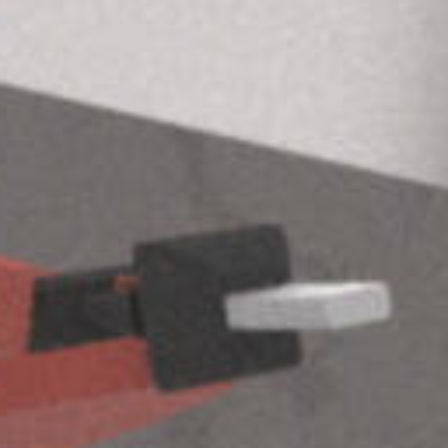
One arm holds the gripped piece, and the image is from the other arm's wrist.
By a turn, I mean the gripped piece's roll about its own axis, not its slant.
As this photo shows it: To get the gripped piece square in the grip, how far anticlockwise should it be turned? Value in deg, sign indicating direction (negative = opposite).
-17.2
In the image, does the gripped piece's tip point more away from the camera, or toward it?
toward
